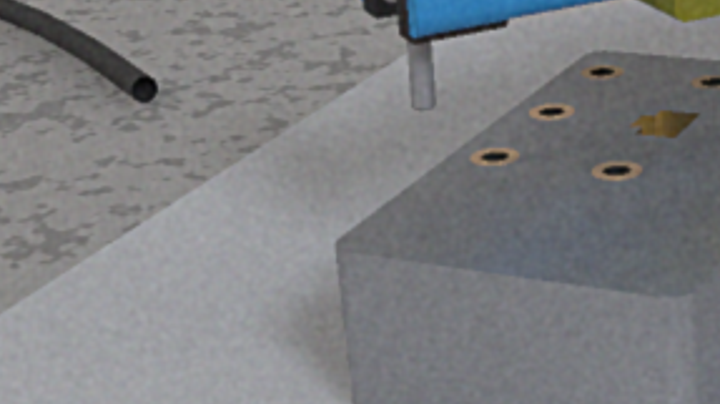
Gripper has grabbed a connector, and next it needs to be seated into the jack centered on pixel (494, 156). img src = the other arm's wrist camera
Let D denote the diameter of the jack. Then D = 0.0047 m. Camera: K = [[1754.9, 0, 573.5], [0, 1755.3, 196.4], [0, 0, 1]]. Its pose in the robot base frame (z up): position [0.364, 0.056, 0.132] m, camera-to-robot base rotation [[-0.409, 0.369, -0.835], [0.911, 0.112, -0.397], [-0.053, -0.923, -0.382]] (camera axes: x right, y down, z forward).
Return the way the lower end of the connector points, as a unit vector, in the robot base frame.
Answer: [0.14, 0.06, -0.99]

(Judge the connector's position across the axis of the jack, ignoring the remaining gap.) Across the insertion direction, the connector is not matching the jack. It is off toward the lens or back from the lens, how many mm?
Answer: Toward the lens, 4 mm.

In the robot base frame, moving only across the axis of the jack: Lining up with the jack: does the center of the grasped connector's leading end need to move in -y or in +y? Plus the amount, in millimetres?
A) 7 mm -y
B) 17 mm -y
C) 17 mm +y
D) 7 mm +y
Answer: D

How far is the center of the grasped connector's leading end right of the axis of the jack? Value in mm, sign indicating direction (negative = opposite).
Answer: -11
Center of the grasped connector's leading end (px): (424, 109)
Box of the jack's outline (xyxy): [480, 151, 509, 162]
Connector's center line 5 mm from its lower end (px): (421, 78)
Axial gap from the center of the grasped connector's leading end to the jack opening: 11 mm
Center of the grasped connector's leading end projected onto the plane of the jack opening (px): (429, 171)
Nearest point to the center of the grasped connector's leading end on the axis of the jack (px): (490, 95)
